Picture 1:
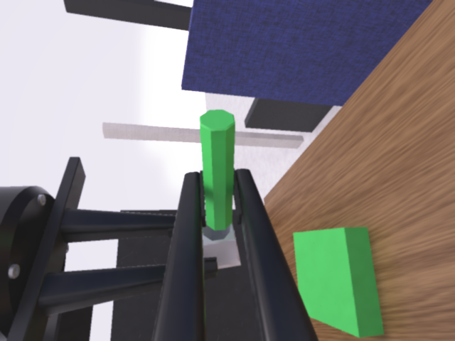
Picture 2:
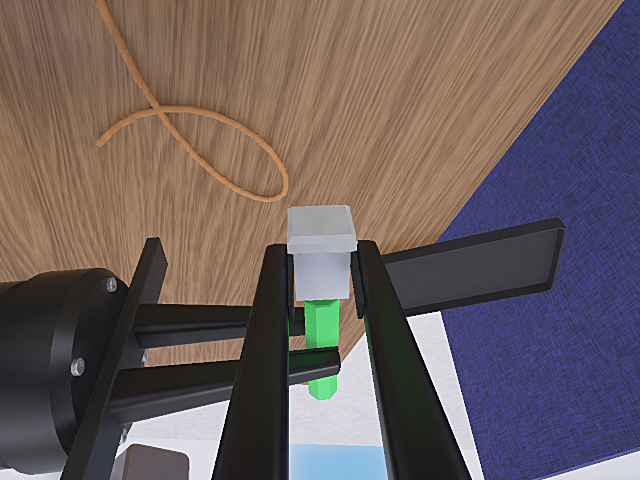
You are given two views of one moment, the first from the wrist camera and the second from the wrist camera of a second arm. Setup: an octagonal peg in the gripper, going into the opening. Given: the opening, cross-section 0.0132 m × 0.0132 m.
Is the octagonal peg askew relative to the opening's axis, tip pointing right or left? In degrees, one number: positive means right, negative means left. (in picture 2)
0

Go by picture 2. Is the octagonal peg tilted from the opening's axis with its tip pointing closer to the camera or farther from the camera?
Closer

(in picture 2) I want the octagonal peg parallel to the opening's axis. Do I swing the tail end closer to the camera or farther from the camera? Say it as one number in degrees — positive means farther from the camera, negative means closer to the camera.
-3

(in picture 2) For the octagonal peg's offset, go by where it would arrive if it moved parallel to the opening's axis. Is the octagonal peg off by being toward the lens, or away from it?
Away from the lens, 1.7 mm.

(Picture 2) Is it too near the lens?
No

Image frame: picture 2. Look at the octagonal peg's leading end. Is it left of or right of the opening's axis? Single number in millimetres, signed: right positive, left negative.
-0.1
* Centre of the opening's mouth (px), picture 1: (216, 227)
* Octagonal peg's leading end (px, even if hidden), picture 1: (219, 220)
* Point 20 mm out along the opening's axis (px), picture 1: (212, 201)
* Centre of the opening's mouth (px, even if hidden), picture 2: (321, 283)
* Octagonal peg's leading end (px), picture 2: (321, 293)
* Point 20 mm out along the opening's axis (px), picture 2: (322, 326)
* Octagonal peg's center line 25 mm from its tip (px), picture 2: (321, 341)
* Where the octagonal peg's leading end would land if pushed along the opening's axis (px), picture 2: (321, 279)
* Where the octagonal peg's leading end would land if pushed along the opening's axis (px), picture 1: (219, 227)
